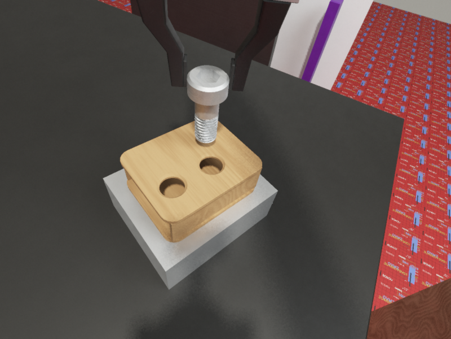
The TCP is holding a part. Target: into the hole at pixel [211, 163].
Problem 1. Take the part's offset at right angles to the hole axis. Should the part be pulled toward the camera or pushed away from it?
pulled

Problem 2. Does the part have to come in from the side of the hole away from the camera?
Yes

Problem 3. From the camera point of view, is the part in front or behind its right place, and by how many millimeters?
Behind, 23.7 mm

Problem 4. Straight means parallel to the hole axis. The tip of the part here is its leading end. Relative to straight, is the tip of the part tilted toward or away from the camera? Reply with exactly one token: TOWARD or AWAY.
AWAY

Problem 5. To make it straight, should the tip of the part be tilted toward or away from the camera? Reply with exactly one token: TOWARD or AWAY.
TOWARD

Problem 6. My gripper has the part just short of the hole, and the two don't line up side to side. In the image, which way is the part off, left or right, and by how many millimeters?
Left, 7.1 mm
